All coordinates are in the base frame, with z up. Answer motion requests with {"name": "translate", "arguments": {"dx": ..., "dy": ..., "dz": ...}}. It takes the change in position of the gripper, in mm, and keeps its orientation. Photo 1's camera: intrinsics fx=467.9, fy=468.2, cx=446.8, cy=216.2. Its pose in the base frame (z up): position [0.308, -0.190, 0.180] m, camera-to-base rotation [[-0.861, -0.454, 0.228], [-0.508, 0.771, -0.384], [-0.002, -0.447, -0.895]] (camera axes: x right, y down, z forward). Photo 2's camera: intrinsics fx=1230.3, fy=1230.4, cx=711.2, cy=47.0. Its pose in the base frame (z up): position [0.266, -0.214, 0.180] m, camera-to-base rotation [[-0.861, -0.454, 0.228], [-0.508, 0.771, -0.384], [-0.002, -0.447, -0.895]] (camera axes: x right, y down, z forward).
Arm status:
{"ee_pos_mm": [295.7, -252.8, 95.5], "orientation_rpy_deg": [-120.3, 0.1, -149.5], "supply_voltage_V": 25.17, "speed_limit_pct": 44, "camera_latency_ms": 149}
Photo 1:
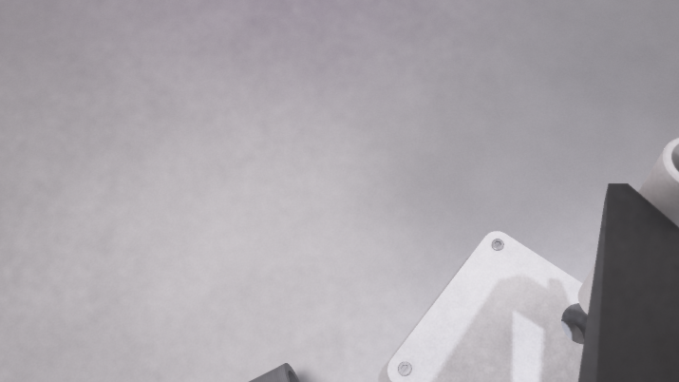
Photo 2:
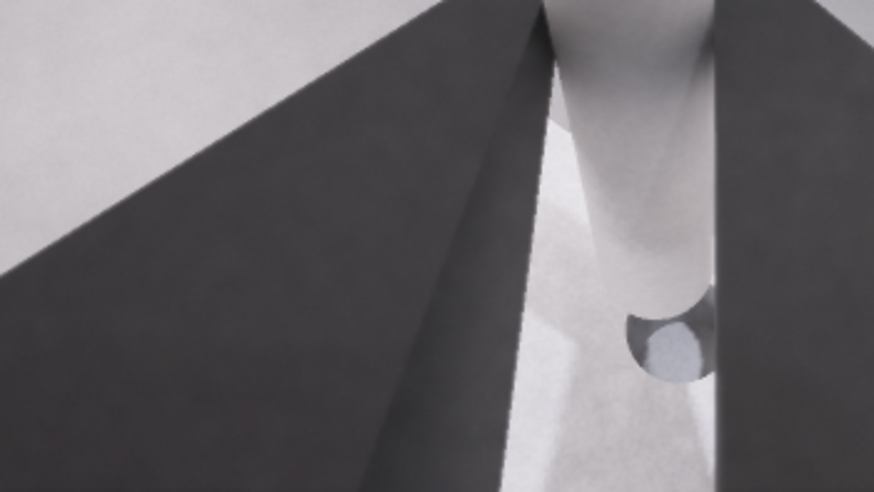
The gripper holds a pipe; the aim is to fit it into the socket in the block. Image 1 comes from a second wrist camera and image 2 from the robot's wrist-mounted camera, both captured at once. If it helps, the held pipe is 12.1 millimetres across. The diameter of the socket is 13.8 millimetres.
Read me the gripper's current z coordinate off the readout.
95.5

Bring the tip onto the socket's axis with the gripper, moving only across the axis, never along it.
{"name": "translate", "arguments": {"dx": -1.8, "dy": -0.6, "dz": 0.0}}
